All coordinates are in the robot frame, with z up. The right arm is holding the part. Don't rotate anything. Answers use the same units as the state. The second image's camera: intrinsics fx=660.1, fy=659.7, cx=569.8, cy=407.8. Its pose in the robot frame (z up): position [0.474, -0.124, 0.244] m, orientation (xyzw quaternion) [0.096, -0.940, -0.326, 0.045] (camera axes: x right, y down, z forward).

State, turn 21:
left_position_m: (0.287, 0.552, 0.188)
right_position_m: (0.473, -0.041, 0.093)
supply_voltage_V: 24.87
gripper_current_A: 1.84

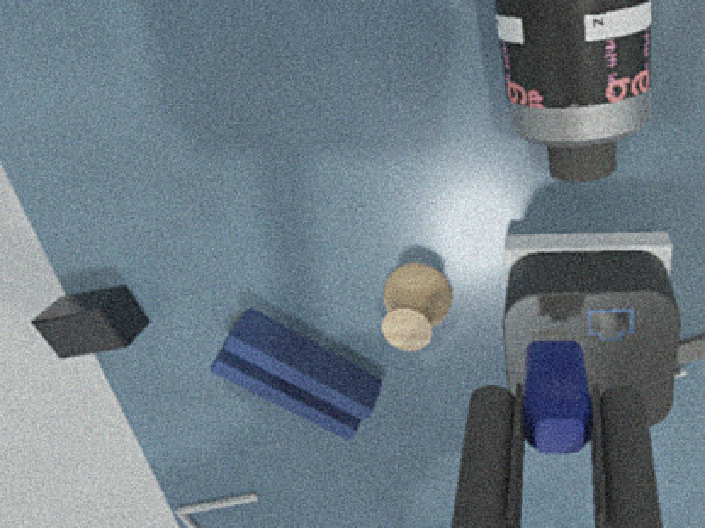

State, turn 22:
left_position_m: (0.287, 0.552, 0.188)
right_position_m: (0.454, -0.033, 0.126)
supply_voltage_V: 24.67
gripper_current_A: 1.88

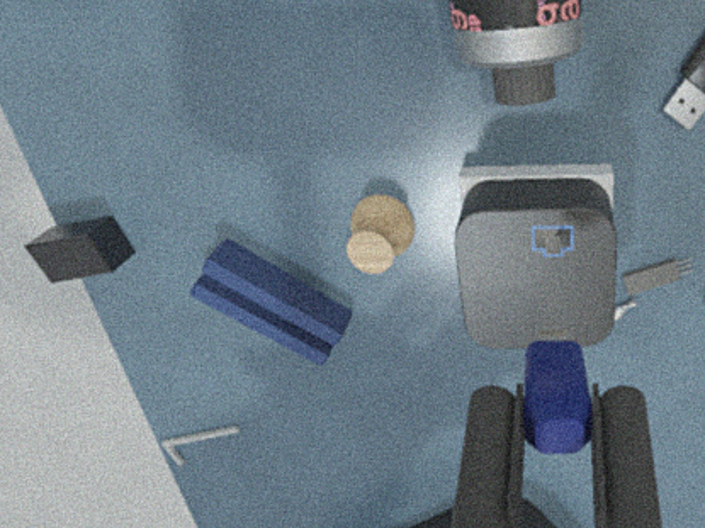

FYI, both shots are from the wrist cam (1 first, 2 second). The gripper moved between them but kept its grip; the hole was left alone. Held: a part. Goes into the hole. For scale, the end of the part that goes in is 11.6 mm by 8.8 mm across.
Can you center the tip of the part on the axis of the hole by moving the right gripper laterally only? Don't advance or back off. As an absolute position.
(0.456, -0.044, 0.126)
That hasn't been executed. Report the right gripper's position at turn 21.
(0.473, -0.041, 0.093)
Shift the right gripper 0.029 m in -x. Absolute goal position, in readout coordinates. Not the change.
(0.425, -0.033, 0.126)
